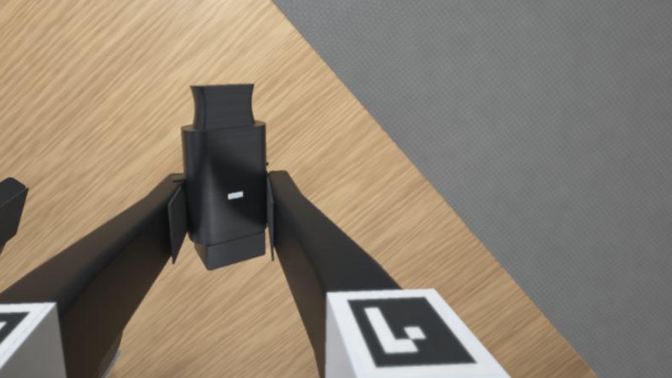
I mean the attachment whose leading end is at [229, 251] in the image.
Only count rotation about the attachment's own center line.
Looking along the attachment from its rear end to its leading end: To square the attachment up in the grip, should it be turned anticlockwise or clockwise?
Clockwise

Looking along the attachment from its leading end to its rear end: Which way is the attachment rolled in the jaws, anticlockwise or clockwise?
Clockwise

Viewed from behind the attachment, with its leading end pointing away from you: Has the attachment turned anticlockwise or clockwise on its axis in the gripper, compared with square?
Anticlockwise
